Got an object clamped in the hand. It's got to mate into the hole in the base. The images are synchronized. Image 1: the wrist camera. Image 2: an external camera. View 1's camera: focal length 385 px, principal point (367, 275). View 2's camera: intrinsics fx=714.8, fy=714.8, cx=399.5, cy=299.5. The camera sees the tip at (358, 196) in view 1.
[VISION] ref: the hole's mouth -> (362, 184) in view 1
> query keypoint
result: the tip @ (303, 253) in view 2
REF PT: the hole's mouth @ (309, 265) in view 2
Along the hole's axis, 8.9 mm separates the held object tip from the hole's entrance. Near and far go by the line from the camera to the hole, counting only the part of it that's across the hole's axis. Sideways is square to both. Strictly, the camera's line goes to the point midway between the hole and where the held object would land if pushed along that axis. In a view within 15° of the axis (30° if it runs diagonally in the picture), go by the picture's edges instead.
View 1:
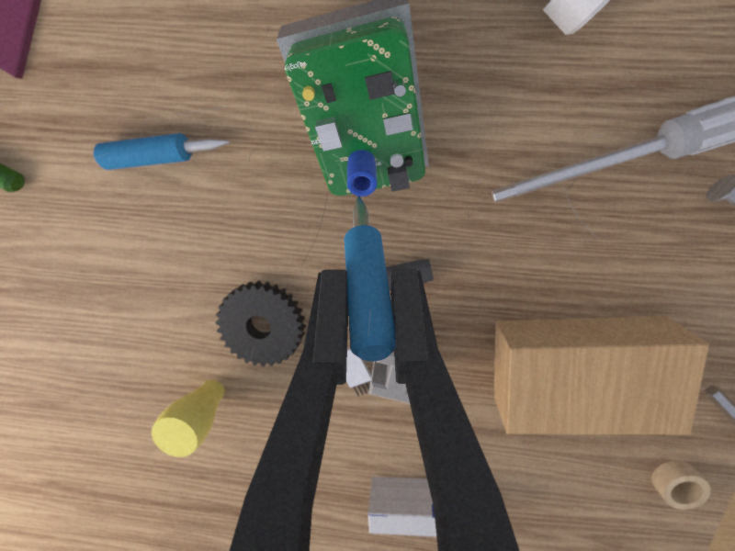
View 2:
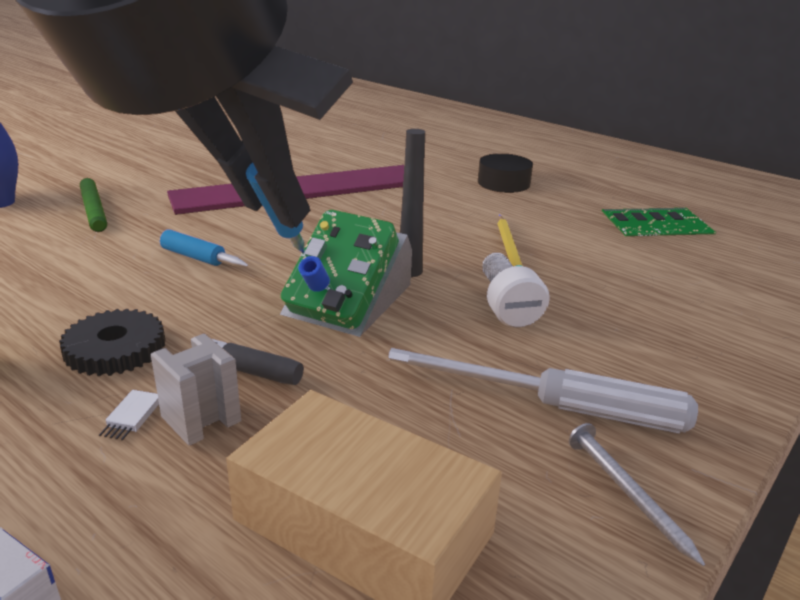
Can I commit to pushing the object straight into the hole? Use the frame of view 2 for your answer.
Not yet. Swing the object's tail end 3° farther from the camera, pivoting on its tip. Move the object 2 mm closer to the camera. Then slide it straight in.
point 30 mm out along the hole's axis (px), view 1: (363, 236)
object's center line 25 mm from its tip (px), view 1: (363, 242)
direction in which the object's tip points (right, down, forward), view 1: [-0.08, -0.76, 0.64]
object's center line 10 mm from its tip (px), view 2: (298, 242)
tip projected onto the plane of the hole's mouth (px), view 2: (308, 262)
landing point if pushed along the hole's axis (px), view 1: (358, 182)
